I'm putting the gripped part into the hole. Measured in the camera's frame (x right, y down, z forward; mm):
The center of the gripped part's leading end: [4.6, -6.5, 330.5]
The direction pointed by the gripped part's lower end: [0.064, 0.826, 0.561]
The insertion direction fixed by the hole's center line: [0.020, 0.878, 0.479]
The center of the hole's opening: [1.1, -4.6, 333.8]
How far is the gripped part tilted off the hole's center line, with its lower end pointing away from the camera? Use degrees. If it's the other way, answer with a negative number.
6

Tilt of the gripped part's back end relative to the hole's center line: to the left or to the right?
Left

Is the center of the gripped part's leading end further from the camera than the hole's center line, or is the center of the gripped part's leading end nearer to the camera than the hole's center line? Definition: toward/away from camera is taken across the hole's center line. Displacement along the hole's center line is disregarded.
Nearer

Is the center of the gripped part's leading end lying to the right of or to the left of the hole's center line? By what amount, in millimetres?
Right, 3.6 mm
